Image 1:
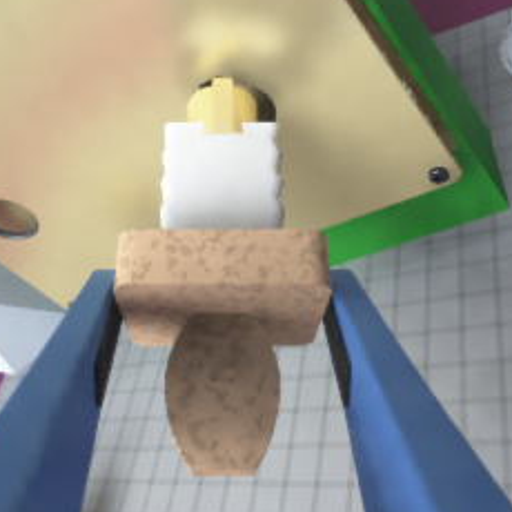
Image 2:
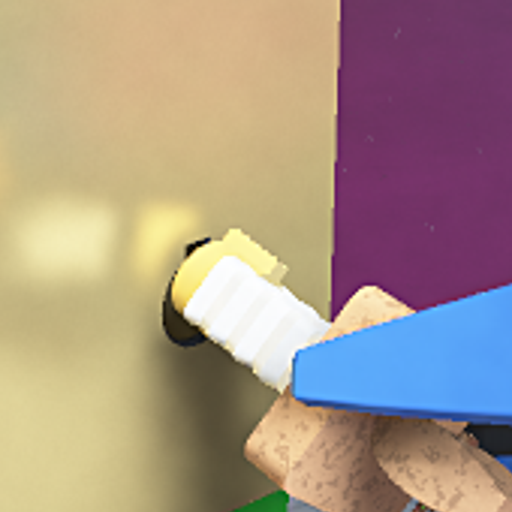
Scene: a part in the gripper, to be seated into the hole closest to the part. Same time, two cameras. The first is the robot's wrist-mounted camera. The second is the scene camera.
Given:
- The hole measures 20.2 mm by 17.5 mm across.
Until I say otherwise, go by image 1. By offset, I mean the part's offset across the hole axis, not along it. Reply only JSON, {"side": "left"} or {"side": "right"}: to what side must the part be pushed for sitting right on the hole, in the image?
{"side": "right"}
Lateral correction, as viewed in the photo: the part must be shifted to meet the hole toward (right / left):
Right
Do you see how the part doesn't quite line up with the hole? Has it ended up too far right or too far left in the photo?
It's ended up too far left.
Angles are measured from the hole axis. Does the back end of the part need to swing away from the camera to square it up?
No
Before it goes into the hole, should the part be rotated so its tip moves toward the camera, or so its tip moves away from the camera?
It should be rotated so its tip moves away from the camera.
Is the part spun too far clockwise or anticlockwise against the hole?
clockwise
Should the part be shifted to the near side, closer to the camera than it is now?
No
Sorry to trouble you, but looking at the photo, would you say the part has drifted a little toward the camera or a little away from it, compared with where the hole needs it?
toward
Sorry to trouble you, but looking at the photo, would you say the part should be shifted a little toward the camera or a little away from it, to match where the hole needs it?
away
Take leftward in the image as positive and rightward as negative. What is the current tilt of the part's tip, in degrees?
6°
